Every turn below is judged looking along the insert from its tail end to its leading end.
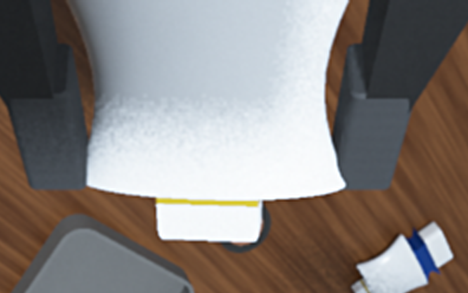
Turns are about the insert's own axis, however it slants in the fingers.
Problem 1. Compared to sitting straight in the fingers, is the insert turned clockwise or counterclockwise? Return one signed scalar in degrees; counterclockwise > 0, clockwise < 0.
-8.2
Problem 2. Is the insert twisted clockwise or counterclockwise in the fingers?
clockwise
